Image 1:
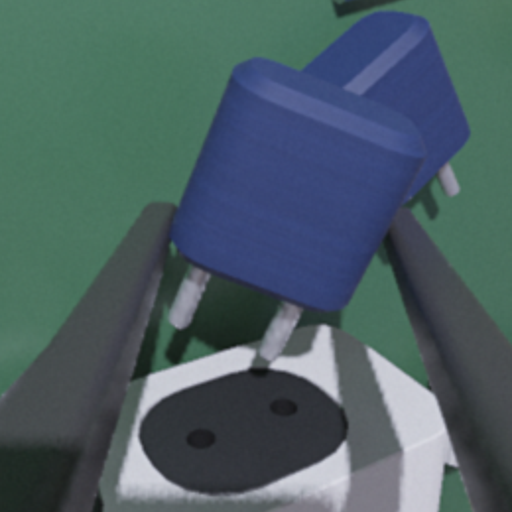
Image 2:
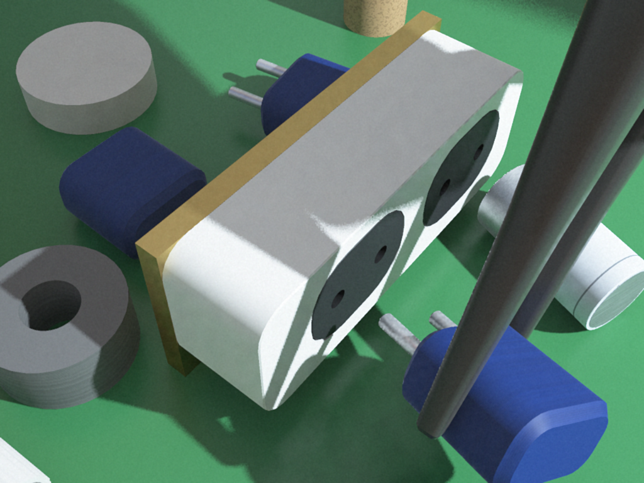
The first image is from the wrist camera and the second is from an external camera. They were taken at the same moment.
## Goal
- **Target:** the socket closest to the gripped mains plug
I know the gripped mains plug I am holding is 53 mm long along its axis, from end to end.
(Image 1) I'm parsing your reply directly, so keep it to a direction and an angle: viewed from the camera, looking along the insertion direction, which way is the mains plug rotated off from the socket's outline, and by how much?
clockwise 32.8°
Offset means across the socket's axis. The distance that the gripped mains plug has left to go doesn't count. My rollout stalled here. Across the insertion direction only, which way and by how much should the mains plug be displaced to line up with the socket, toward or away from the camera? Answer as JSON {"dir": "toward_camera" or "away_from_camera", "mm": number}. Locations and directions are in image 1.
{"dir": "toward_camera", "mm": 5}
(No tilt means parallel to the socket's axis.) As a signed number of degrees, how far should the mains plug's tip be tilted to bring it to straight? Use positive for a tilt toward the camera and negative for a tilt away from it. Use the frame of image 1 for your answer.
+2.8°
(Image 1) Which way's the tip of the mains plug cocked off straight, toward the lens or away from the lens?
Away
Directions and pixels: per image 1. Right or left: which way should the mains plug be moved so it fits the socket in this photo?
right
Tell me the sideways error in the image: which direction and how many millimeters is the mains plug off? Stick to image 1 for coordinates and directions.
Left, 4 mm
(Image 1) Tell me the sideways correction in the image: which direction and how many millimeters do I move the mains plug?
Right, 4 mm
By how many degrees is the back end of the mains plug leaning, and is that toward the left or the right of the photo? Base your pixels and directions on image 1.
21.3°, toward the right.
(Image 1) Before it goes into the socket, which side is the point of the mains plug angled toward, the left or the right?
It's angled toward the left.
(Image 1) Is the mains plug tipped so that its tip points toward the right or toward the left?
Its tip points toward the left.
